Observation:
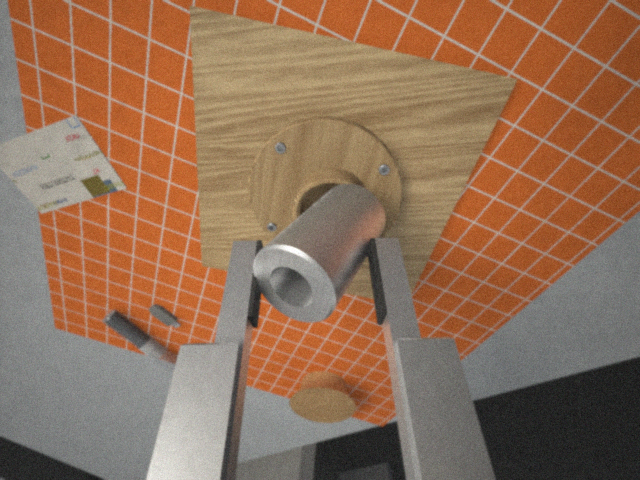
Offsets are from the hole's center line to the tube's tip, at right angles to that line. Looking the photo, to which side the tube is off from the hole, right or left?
Right

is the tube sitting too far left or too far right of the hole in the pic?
too far right

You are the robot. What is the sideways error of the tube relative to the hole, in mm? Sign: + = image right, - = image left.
+12.6 mm

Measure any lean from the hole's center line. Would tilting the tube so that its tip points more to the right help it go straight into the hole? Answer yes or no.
no

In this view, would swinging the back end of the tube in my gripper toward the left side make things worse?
Yes

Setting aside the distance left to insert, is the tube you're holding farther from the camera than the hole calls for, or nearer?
Nearer

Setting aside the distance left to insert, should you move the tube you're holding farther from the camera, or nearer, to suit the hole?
Farther

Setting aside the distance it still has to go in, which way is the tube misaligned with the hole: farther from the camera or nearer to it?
Nearer
